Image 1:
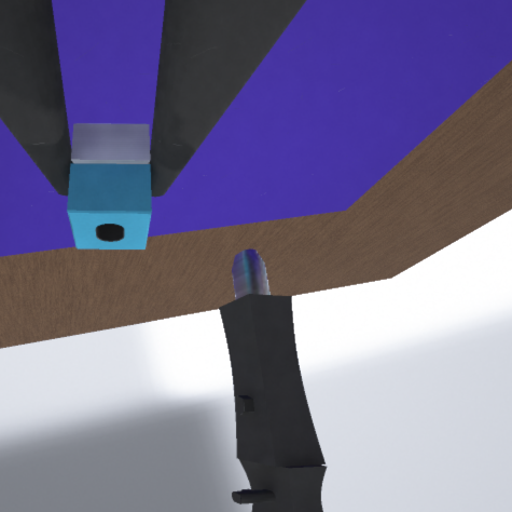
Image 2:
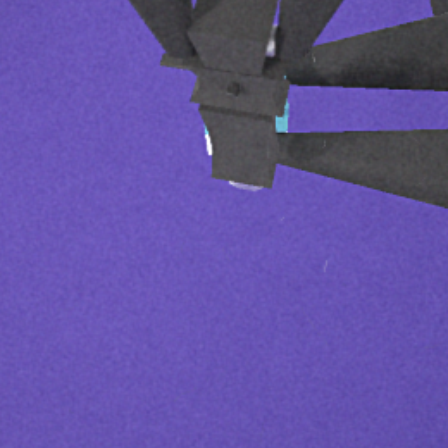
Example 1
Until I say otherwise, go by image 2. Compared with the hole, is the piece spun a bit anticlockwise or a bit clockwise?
clockwise
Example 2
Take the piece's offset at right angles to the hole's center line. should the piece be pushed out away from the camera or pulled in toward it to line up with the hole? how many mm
pushed out away from the camera, 30.8 mm
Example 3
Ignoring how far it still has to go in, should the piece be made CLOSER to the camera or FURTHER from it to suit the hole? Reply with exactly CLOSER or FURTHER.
FURTHER
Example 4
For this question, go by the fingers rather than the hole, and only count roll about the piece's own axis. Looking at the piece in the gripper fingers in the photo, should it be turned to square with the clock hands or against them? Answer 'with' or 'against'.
against
